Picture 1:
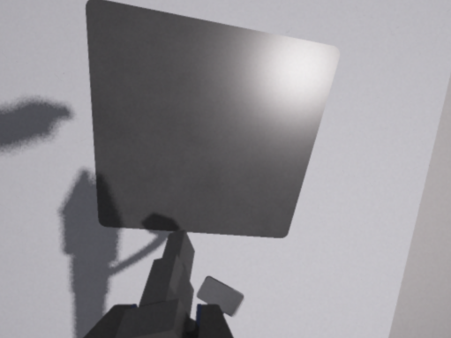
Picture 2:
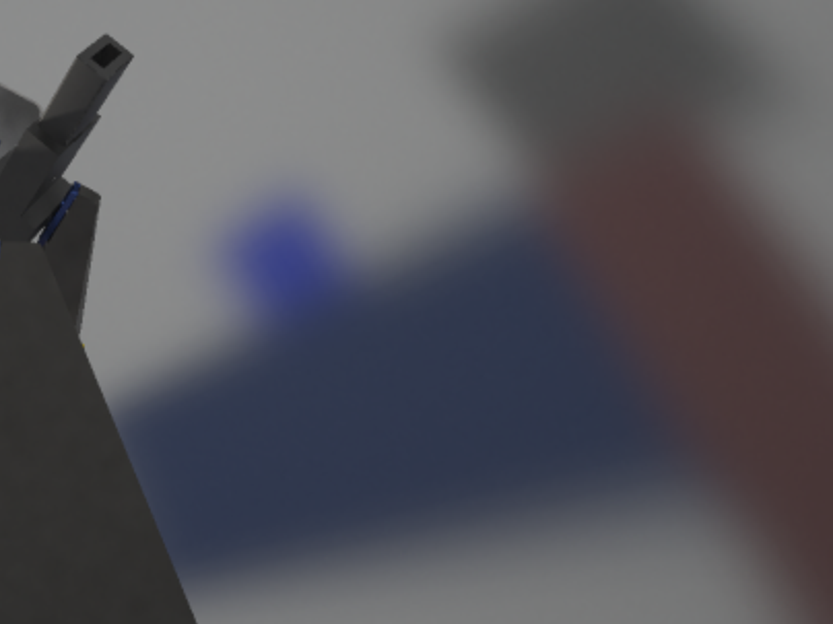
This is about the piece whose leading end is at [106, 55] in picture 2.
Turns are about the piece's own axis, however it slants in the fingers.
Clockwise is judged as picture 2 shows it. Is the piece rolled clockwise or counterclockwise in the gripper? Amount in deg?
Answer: 16° clockwise

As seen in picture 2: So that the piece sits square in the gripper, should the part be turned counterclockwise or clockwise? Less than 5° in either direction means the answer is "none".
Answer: Counterclockwise

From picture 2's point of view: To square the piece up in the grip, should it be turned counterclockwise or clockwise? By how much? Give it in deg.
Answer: 16° counterclockwise
